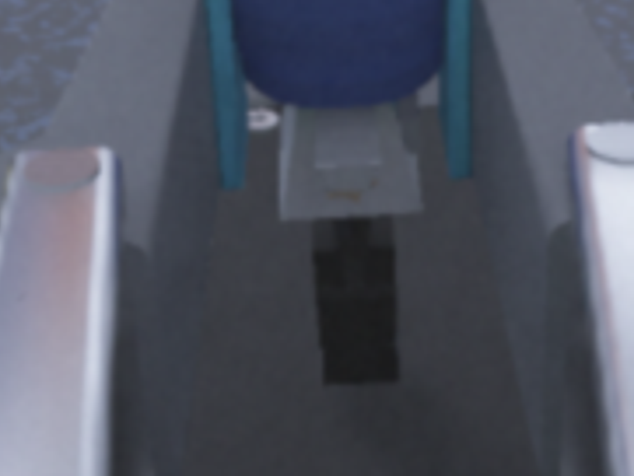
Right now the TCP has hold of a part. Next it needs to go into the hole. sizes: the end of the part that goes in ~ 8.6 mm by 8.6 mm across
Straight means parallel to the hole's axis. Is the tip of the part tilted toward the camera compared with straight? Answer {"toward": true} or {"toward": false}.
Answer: {"toward": false}
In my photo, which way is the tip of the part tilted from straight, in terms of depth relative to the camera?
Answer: Away from the camera
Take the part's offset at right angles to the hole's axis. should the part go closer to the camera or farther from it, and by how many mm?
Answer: farther from the camera, 3.1 mm
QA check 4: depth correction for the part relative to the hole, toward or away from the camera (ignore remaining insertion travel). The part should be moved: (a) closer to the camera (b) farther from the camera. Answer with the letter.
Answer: b
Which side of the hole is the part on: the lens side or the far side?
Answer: the lens side
